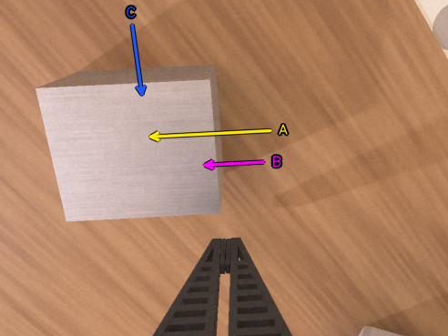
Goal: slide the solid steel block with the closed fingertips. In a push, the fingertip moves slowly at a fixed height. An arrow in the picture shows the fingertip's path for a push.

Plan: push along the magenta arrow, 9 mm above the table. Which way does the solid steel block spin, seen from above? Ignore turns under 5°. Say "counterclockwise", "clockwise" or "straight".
clockwise
